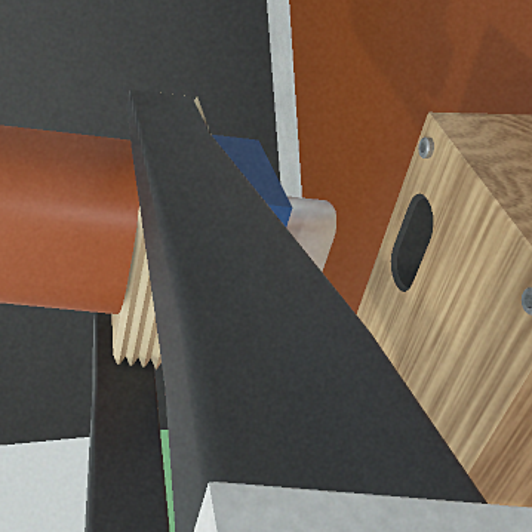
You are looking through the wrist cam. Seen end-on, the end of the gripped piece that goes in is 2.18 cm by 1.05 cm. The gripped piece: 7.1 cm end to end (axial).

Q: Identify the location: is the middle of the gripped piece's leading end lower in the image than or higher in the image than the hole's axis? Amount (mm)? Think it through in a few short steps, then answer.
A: Tip at [319, 247], hole at [410, 243]
Gap along the axis ≈ 20.8 mm
Pushed straight in, it lands at [414, 250]
Its miss has a component of 6.3 px down in the image
Scale that way ≈ 4.55 px/mm
Offset = 6.3 / 4.55 = 1.4 mm
Answer: lower, 1.4 mm
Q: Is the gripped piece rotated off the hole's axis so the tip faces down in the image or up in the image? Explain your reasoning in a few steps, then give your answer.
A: Tip at [319, 247]
50 mm back along its center line: [92, 223]
If it were straight, that would be at [90, 242]
The difference has a component of 18.6 px up in the image
At about 4.65 px/mm, that's 18.6 / 4.65 = 4.0 mm
Its tail end leans asin(4.0 / 50) = 5° that way, so its tip points down in the image
Answer: down
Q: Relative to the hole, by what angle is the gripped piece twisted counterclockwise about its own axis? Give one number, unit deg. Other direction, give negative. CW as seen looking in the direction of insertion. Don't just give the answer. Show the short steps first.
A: Across its tip, its midline runs from [306, 286] to [333, 206]
Matched to the hole, that would run from [305, 282] to [335, 210]
So it's rolled about 7° counterclockwise
Answer: 7
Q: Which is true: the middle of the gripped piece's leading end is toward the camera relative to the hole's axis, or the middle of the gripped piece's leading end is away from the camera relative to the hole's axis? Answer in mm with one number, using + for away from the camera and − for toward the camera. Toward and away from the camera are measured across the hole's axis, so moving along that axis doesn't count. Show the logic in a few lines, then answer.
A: Tip at [319, 247], hole at [410, 243]
Gap along the axis ≈ 20.8 mm
Pushed straight in, it lands at [414, 250]
Its miss has a component of 3.6 px toward the camera
Scale that way ≈ 2.11 px/mm
Offset = 3.6 / 2.11 = 1.7 mm
Answer: -1.7
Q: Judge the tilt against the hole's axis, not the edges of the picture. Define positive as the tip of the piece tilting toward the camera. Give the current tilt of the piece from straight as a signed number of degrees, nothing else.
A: -3
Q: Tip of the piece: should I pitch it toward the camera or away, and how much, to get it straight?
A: Toward, 3°
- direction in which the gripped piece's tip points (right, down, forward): [0.99, 0.11, 0.07]
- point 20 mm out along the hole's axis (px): [320, 241]
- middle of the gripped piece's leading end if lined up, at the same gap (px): [317, 241]
